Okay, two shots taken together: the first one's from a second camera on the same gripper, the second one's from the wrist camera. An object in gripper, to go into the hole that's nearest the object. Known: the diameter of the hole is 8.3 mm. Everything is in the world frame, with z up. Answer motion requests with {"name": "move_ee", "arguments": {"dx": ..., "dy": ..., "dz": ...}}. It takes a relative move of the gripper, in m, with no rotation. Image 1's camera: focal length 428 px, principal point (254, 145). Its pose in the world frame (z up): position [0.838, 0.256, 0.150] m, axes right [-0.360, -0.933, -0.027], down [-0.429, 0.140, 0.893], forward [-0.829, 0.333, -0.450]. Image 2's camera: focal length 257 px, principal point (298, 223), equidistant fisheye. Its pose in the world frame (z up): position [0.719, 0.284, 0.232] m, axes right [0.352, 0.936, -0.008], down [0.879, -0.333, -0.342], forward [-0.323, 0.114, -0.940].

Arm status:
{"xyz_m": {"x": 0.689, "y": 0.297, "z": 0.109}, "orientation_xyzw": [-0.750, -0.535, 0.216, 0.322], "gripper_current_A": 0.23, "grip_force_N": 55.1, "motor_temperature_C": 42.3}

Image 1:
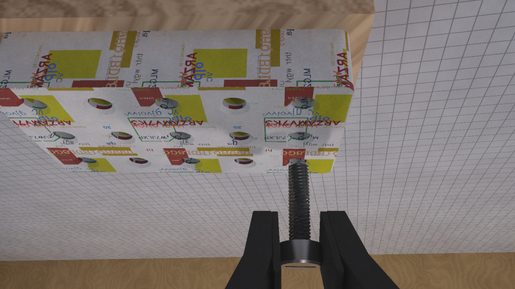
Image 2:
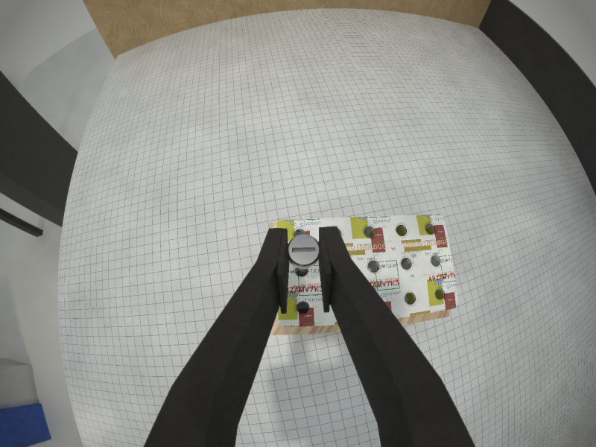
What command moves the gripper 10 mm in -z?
{"name": "move_ee", "arguments": {"dx": 0.000, "dy": 0.000, "dz": -0.010}}

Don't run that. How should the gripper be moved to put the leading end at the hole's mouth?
{"name": "move_ee", "arguments": {"dx": 0.001, "dy": -0.001, "dz": -0.011}}
